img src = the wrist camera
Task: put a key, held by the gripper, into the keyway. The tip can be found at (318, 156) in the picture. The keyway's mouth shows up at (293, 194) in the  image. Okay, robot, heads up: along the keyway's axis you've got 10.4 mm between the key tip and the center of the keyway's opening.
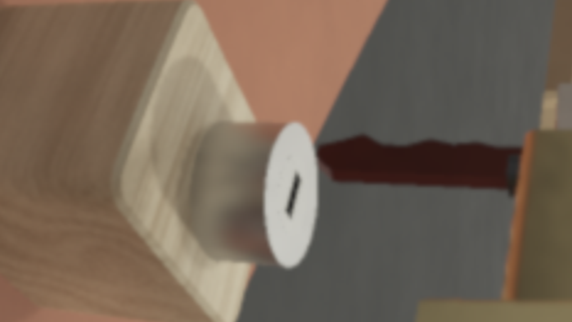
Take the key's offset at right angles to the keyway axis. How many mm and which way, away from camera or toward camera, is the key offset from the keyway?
16.9 mm toward the camera.
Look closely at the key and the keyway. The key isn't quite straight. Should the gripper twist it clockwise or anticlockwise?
anticlockwise
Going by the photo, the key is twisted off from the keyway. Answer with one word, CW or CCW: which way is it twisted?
CW
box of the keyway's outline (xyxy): [284, 169, 301, 220]
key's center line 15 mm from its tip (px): (416, 160)
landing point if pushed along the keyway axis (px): (255, 153)
